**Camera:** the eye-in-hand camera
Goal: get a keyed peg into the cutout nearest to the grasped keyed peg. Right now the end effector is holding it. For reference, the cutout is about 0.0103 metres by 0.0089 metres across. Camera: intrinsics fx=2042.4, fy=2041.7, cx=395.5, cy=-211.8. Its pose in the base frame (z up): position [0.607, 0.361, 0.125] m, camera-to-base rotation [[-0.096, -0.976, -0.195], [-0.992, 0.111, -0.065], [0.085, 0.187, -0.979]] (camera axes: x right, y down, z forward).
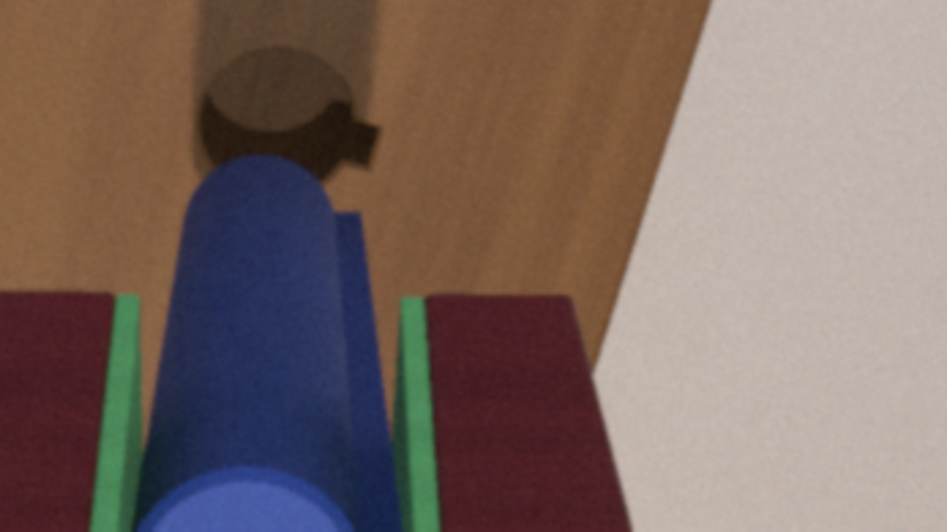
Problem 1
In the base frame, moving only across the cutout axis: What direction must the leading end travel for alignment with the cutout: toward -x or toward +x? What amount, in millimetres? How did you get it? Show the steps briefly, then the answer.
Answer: Move to the right ≈ 1.4 mm, along [-0.05, -1.00, 0.00]
Move further from the camera ≈ -4.8 mm, along [-1.00, 0.05, 0.00]
x: 1.4 × -0.05 + -4.8 × -1.0 = 4.7 mm
Answer: 4.7 mm +x
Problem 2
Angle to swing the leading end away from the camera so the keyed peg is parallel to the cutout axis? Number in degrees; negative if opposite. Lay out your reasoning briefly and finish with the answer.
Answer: Leading end at [259, 228]
30 mm back along its center line: [250, 440]
If it were straight, that would be at [273, 511]
The difference has a component of 70.1 px nearer to the camera
At about 21.84 px/mm, that's 70.1 / 21.84 = 3.2 mm
Its rear end leans asin(3.2 / 30) = 6° that way, so its leading end points further from the camera
Answer: -6
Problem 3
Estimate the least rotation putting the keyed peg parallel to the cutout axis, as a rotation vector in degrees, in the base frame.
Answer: [1, -6, 0]
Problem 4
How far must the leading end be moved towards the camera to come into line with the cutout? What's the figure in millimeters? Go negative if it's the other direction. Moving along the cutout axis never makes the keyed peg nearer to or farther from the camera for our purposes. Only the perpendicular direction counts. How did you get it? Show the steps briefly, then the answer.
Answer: Leading end at [259, 228], cutout at [277, 124]
Gap along the axis ≈ 3.4 mm
Pushed straight in, it lands at [258, 204]
Its miss has a component of 78.4 px further from the camera
Scale that way ≈ 16.33 px/mm
Offset = 78.4 / 16.33 = 4.8 mm
Answer: +4.8
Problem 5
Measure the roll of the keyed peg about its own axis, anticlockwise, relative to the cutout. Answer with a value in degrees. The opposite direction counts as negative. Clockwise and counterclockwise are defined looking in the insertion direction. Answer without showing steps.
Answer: +14
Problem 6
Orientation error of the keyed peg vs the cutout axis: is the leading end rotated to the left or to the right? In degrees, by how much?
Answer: 1 degree right
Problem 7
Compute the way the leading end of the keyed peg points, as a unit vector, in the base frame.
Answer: [-0.11, -0.02, -0.99]
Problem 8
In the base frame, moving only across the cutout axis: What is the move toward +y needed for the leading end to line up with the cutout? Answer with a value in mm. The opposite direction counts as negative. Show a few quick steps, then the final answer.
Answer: Move to the right ≈ 1.4 mm, along [-0.05, -1.00, 0.00]
Move further from the camera ≈ -4.8 mm, along [-1.00, 0.05, 0.00]
y: 1.4 × -1.0 + -4.8 × 0.05 = -1.6 mm
Answer: -1.6
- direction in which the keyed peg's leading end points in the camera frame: [-0.05, -0.08, 1.00]
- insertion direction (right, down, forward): [-0.09, -0.19, 0.98]
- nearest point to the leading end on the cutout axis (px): [279, 146]
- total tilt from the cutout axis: 6 degrees
